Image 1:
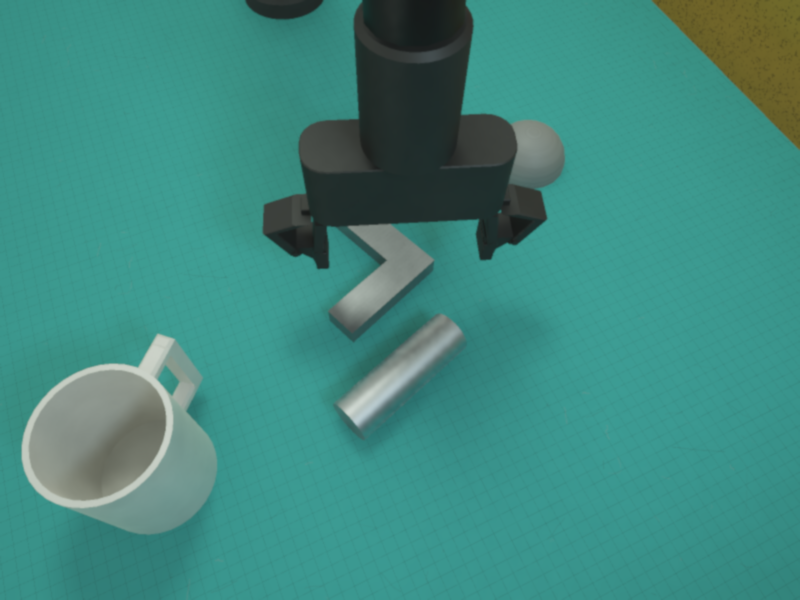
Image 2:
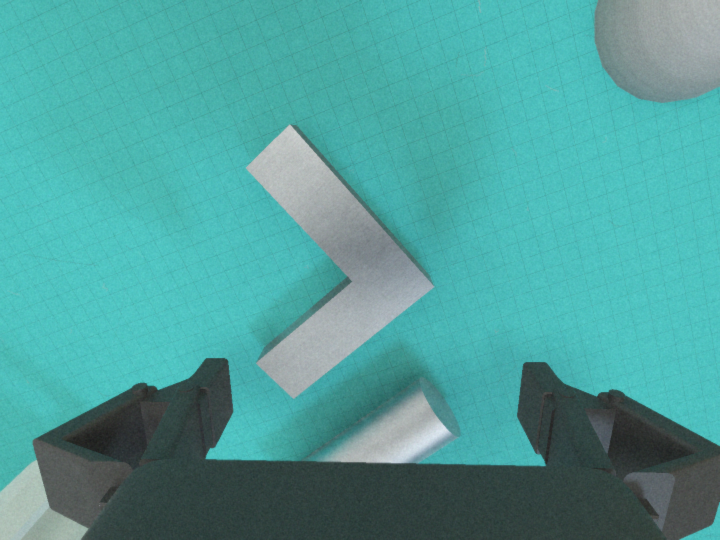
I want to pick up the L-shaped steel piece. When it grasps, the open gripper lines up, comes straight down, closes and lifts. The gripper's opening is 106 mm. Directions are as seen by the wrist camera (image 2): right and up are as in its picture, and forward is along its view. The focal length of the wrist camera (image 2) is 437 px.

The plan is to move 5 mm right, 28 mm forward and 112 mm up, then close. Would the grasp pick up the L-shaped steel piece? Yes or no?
No
